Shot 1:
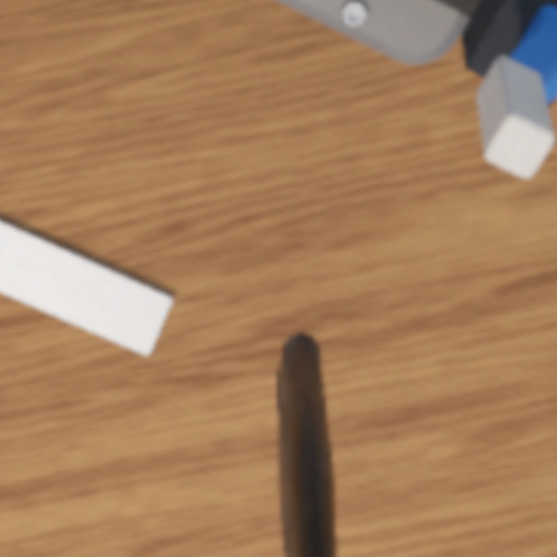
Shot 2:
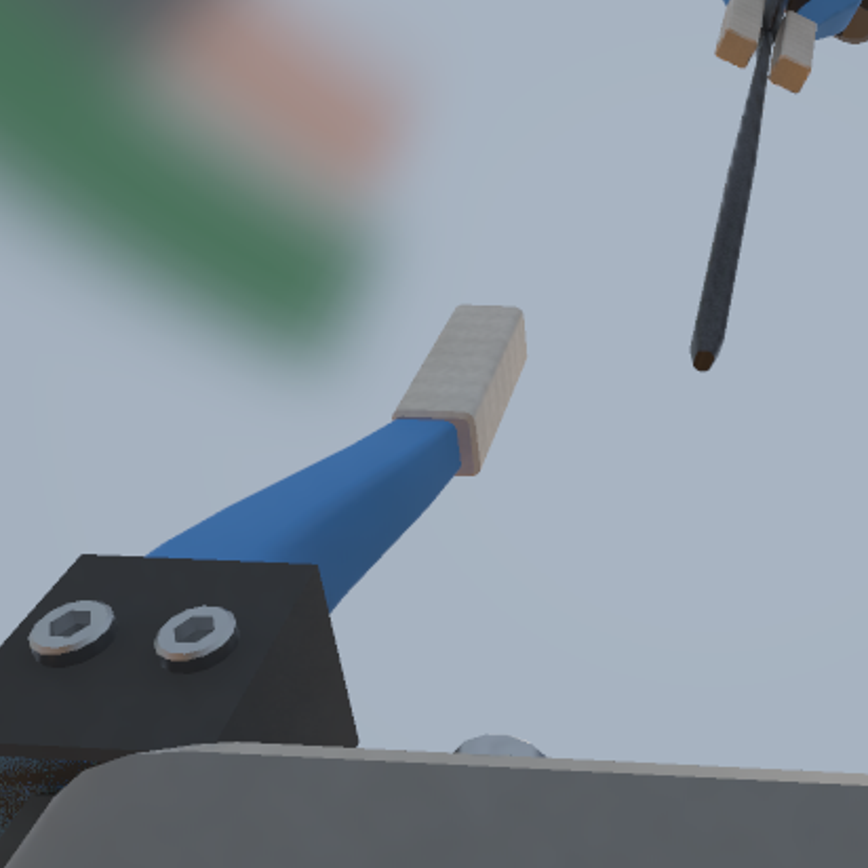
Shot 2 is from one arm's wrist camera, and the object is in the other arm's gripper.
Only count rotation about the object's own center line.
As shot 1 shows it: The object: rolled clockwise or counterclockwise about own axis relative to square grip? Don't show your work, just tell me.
Clockwise
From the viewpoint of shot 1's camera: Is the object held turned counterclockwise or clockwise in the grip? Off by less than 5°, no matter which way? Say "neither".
Clockwise
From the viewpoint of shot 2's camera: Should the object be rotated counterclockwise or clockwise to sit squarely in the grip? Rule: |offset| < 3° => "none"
Clockwise
